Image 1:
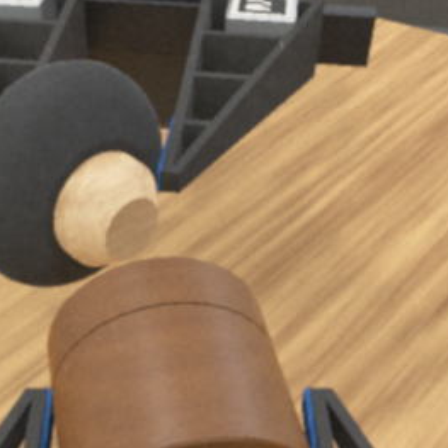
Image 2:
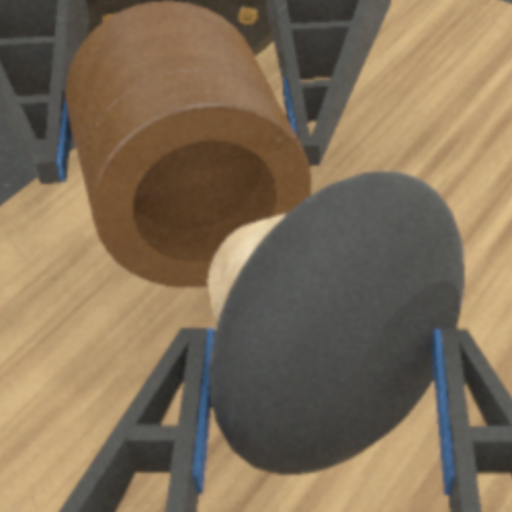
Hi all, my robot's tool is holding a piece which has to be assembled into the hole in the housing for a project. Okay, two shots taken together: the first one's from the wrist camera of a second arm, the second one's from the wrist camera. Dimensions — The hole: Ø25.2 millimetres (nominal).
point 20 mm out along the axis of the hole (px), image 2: (233, 278)
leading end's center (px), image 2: (239, 263)
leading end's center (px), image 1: (132, 229)
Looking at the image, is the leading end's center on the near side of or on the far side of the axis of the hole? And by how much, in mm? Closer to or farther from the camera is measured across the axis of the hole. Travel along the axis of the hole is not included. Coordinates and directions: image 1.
5.9 mm to the near side
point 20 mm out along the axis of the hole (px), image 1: (139, 266)
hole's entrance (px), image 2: (206, 204)
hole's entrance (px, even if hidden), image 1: (155, 340)
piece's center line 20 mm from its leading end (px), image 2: (339, 326)
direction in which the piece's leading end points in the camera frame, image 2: [-0.75, -0.49, 0.43]
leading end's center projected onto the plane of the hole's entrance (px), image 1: (152, 316)
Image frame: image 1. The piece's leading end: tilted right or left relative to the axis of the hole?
right
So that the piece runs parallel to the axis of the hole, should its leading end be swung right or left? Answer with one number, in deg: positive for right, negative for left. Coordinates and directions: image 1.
-31
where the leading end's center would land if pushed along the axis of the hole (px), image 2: (205, 175)
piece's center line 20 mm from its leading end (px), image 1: (69, 183)
